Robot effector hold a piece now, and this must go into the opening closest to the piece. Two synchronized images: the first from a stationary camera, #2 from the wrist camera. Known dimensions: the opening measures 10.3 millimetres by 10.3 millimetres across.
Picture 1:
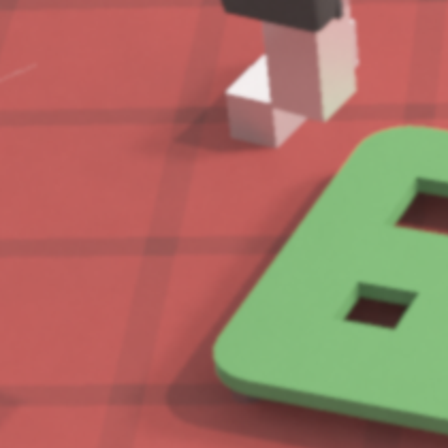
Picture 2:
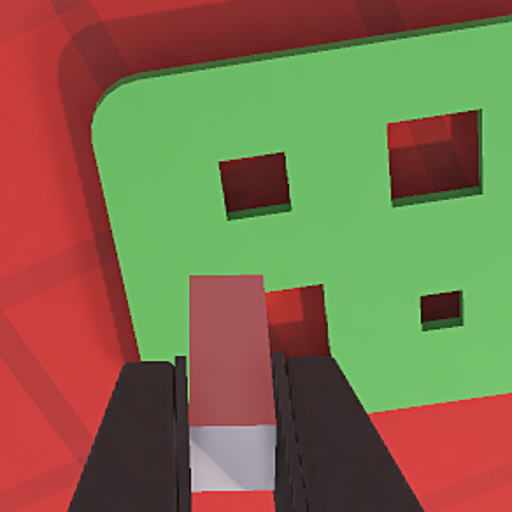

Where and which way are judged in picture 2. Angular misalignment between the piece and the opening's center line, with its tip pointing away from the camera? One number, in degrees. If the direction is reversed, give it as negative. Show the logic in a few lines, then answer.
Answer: If it were straight, the piece would be seen about 32° from end-on
It's seen about 34° from end-on
Its back end leans 34 - 32 = 2° away from the camera, so its tip points toward the camera
=> -2

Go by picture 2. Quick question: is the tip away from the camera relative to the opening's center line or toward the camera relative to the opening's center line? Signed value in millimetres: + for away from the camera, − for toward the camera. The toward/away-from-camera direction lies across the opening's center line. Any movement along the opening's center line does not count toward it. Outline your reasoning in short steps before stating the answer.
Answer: Picture 2: tip at (226, 305), opening at (255, 186)
Picture 1: tip at (313, 98), opening at (376, 305)
Let g be the gap along the axis, d the offset away from picture 2's camera, and s the offset to the right in picture 2
s ≈ -6.0 mm
In picture 2 it looks 13.9 mm out along the axis: 0.45 g + 0.89 d + 0.03 s = 13.9
In picture 1 it looks 30.3 mm out along the axis: 0.81 g - 0.25 d + 0.52 s = 30.3
Solving: g = 39.9 mm, d = -4.4 mm
=> -4.4

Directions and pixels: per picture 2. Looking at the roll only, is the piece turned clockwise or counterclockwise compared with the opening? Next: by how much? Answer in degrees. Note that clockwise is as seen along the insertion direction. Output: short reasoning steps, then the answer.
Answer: Across its tip, its midline runs from (190, 306) to (262, 305)
Matched to the opening, that would run from (190, 310) to (262, 301)
So it's rolled about 8° clockwise
=> 8° clockwise

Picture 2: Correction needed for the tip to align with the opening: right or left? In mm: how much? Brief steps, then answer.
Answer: Tip at (226, 305), opening at (255, 186)
Gap along the axis ≈ 39.7 mm
Pushed straight in, it lands at (213, 166)
Its miss has a component of 39.4 px left
Scale that way ≈ 6.53 px/mm
Offset = 39.4 / 6.53 = 6.0 mm
=> 6.0 mm right

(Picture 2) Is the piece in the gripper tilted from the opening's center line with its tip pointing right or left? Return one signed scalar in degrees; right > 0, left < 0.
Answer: 2
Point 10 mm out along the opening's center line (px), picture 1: (371, 251)
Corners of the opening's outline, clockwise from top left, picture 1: (357, 281), (419, 292), (394, 330), (332, 318)
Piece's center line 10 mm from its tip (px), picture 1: (307, 40)
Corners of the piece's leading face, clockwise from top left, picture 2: (189, 275), (263, 274), (262, 334), (191, 335)
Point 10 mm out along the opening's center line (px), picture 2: (260, 217)
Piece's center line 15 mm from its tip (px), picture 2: (229, 378)
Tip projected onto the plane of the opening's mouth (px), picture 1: (333, 322)
